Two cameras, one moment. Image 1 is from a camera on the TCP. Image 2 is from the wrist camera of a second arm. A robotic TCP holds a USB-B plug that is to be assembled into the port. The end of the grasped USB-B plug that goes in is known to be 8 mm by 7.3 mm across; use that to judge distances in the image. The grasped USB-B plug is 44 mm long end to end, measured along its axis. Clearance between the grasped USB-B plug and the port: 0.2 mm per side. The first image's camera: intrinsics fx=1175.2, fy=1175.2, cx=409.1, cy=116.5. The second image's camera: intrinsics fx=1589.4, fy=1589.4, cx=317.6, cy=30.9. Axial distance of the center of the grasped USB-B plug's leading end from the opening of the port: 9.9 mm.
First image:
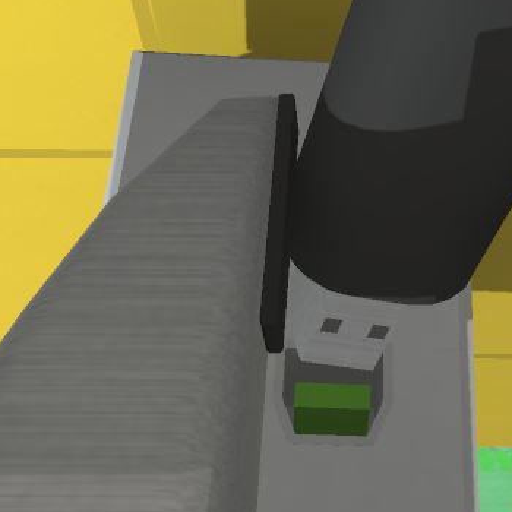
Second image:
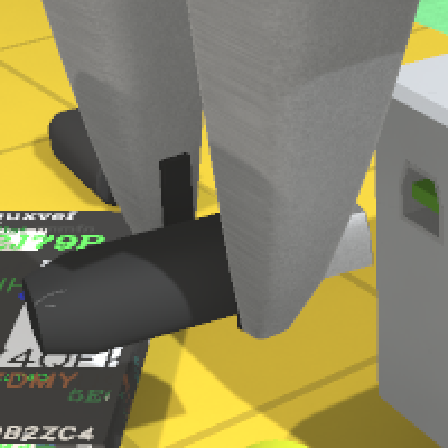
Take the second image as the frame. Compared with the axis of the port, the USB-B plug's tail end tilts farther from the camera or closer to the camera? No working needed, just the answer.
farther
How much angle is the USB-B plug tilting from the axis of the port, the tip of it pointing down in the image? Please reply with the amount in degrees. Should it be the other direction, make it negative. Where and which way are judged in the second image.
2.1
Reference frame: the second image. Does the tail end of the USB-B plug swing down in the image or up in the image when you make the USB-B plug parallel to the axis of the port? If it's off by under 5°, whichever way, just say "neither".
neither
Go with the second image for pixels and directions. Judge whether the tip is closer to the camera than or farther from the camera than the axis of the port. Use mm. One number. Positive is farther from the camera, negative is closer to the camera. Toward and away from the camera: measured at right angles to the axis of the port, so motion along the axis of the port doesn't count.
0
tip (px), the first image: (337, 326)
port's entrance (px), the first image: (333, 391)
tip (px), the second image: (360, 226)
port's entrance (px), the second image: (421, 200)
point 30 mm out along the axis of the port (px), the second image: (225, 261)
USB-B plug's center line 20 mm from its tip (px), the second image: (215, 266)
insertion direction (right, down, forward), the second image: [0.85, -0.20, 0.49]
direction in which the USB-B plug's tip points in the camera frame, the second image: [0.93, -0.21, 0.30]
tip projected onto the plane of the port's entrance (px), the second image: (421, 207)
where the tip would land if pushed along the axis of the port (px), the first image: (332, 380)
